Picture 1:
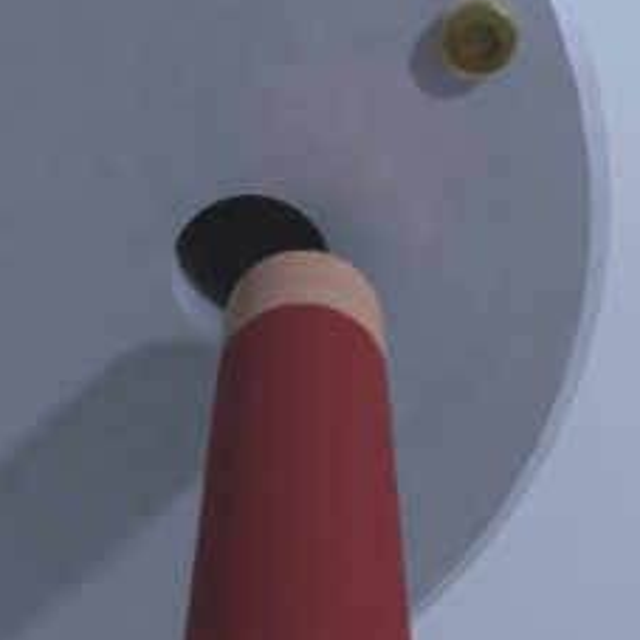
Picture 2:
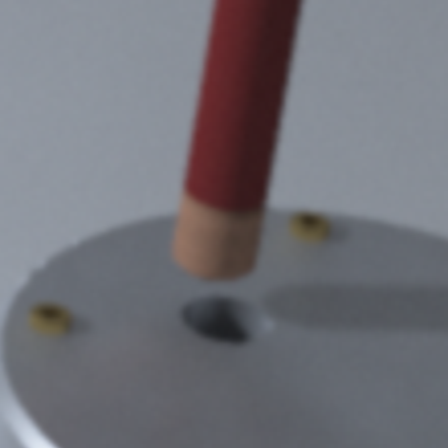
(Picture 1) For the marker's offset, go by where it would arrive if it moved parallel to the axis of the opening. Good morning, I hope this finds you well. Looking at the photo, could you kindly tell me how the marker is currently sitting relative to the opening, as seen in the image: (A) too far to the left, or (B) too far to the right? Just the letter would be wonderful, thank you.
B
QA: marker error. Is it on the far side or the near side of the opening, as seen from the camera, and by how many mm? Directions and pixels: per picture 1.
Far side, 1.2 mm
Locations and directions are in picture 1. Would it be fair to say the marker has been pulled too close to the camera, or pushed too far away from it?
pushed
